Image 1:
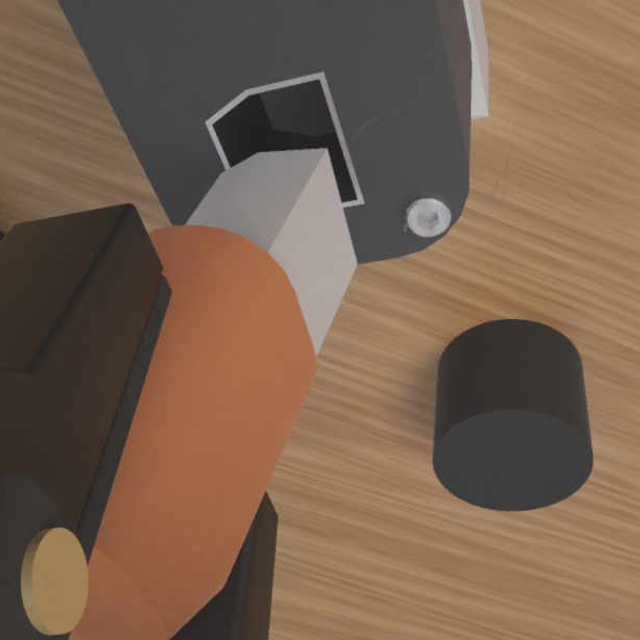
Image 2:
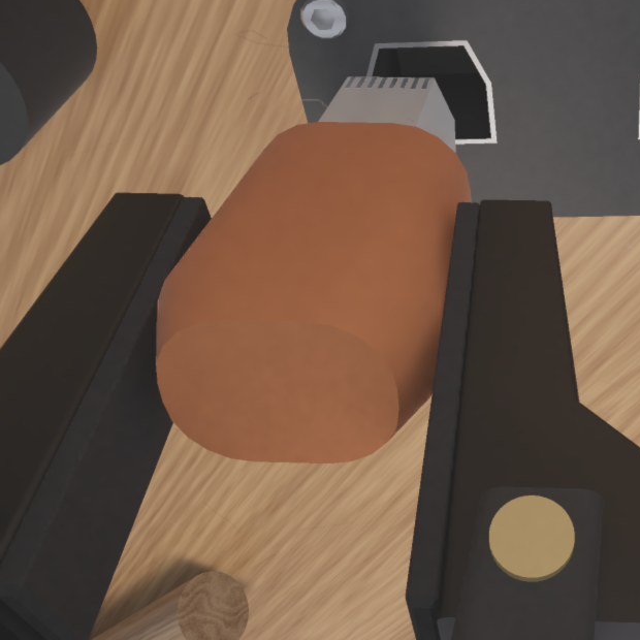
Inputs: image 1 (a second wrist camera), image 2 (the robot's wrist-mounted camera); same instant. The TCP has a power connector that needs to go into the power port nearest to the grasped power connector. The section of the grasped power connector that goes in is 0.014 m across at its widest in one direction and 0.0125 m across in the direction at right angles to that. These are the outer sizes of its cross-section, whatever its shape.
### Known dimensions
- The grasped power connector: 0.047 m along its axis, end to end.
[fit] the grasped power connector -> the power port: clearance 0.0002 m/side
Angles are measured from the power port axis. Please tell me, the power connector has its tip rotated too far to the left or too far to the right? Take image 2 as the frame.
Too far to the right.

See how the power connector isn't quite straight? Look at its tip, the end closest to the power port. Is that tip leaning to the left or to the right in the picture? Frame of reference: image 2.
Right

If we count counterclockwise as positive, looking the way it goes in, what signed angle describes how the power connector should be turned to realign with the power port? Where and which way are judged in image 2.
3.3°

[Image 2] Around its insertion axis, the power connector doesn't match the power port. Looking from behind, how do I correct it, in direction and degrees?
Counter-clockwise by 3.3°

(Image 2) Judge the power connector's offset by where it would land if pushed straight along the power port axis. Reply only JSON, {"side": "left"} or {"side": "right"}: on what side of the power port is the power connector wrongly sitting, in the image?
{"side": "left"}

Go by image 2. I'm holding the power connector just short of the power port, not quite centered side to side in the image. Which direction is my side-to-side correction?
Rightward.

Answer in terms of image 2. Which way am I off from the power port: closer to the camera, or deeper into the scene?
Deeper into the scene.

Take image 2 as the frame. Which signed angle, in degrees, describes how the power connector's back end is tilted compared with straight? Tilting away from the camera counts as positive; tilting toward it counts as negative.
-9.3°

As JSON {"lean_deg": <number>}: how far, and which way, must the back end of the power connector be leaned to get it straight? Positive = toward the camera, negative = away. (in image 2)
{"lean_deg": -9.3}
